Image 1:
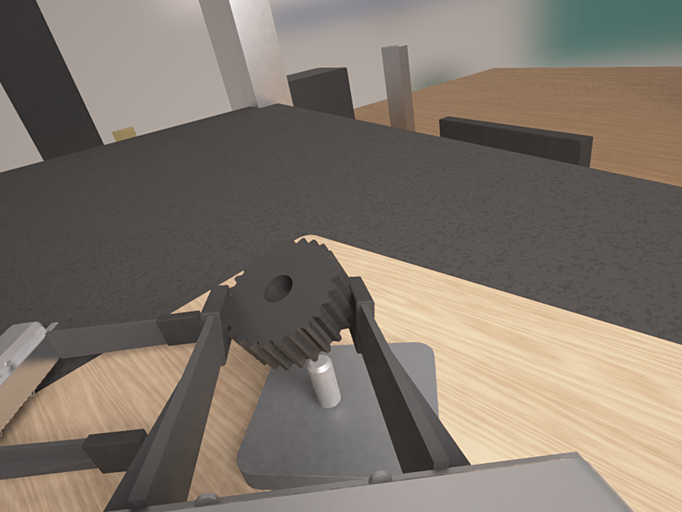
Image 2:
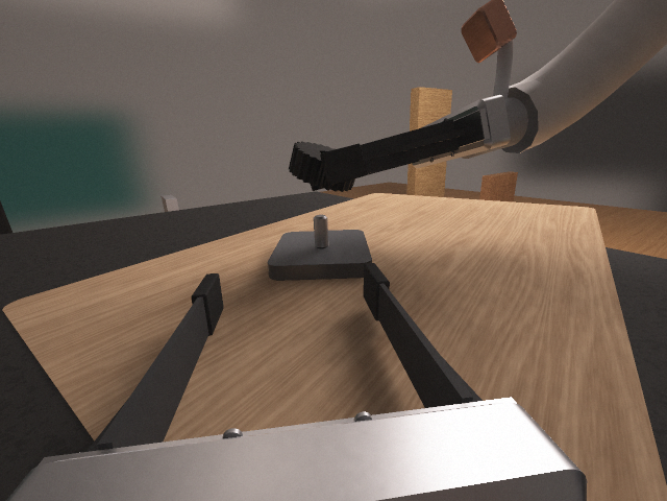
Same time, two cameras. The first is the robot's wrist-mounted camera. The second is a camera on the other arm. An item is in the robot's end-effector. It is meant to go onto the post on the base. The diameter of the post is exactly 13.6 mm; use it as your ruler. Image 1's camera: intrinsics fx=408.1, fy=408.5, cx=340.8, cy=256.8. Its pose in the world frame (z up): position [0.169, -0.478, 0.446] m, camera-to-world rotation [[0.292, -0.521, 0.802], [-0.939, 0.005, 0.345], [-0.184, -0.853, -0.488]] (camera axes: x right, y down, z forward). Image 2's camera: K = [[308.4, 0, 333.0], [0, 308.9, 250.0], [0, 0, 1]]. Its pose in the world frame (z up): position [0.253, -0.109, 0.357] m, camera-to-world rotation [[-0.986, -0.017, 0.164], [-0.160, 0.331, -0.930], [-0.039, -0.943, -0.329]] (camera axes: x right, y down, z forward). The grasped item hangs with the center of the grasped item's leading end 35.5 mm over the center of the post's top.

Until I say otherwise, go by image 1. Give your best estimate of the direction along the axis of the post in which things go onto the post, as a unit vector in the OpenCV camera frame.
[0.18, 0.85, 0.49]

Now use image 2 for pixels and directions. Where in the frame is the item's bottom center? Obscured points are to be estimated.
(321, 177)

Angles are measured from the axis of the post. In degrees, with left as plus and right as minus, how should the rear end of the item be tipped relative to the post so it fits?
+18°

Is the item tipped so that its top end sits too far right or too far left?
right

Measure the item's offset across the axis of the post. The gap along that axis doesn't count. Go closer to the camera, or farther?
Farther.

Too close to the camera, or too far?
Too close.

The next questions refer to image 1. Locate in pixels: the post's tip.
(318, 361)

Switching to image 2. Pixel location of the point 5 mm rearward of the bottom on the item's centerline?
(322, 172)

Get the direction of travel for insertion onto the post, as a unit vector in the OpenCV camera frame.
[0.04, 0.94, 0.33]

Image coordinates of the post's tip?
(320, 215)

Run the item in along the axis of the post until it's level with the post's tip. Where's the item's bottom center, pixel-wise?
(322, 215)

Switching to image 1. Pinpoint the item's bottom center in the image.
(300, 312)

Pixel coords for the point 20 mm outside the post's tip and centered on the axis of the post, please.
(310, 333)

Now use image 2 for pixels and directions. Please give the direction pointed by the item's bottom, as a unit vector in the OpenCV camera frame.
[-0.29, 0.83, 0.48]

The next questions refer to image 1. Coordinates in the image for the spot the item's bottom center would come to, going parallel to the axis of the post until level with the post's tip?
(315, 364)

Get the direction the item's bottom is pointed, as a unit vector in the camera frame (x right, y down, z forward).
[0.39, 0.61, 0.69]

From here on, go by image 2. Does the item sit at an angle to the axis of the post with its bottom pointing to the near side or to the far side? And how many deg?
Far side, 12°

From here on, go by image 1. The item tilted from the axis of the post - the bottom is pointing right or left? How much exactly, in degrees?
Right, 17°
